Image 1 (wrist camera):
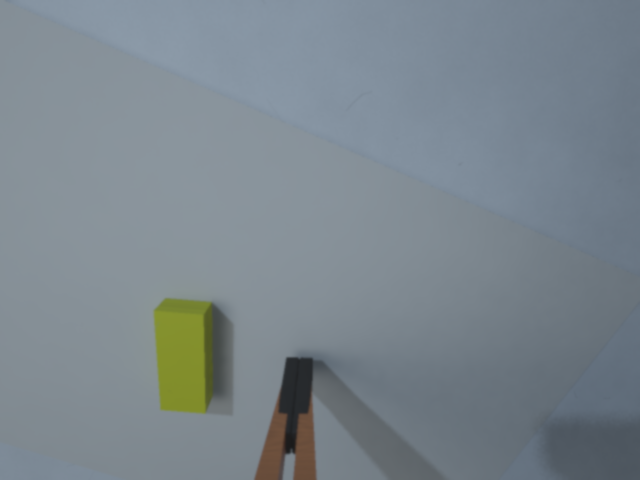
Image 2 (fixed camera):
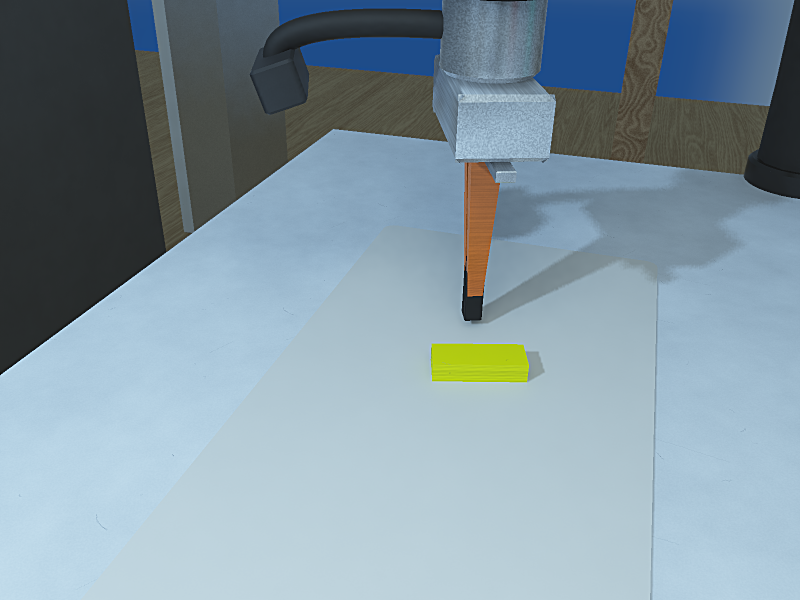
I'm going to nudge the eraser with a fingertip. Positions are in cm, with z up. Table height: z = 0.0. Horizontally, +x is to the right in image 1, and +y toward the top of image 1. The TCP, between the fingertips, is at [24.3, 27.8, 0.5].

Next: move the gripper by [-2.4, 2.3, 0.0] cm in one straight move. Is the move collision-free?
Yes
